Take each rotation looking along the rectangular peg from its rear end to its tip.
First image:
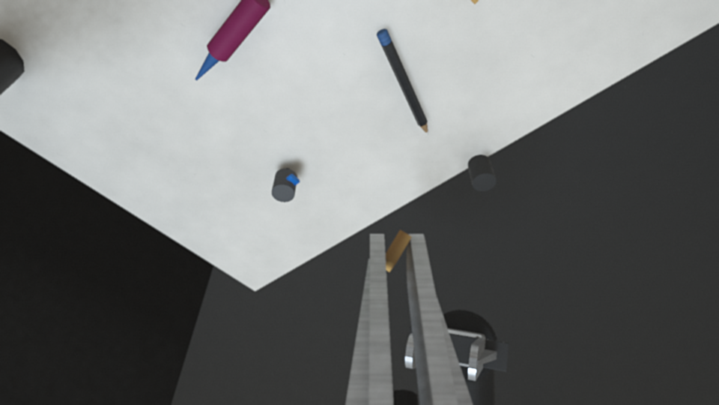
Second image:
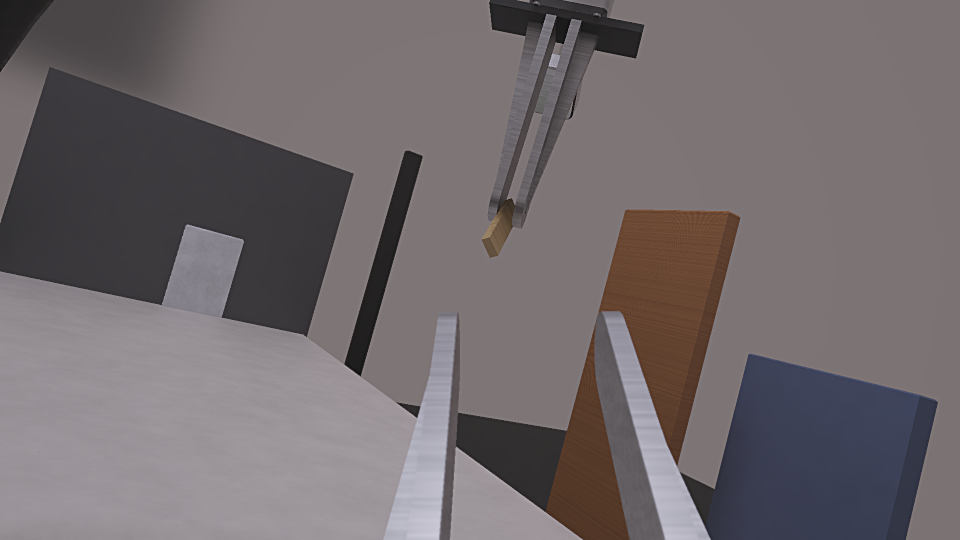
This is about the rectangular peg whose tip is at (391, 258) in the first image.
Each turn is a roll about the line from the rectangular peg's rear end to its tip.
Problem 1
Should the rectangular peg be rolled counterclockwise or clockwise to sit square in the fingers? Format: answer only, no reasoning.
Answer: counterclockwise
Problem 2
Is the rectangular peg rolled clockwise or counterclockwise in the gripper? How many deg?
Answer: clockwise, 32 degrees
